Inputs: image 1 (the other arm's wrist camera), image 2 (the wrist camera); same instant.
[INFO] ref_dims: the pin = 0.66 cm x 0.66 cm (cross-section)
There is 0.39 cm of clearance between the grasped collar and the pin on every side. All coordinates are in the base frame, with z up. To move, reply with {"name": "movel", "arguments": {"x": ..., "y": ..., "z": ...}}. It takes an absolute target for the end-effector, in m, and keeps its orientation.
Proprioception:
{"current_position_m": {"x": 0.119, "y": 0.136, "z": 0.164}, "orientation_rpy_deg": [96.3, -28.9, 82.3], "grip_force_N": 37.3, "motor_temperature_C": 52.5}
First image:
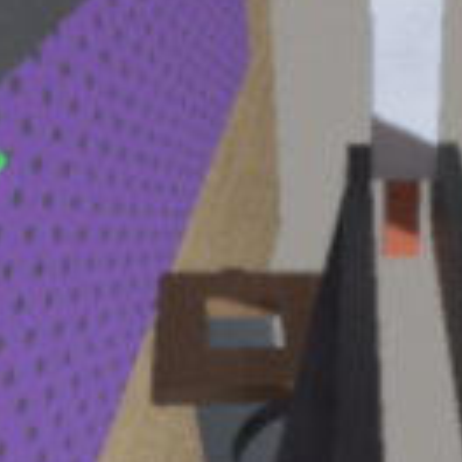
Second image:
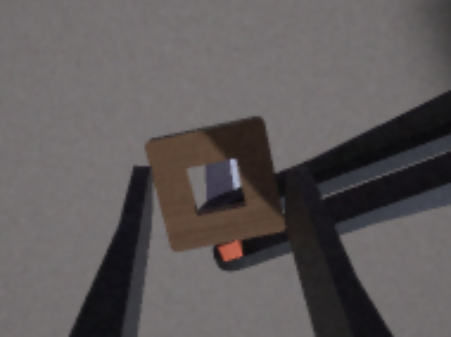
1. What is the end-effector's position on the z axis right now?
0.164

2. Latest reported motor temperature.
52.5 C
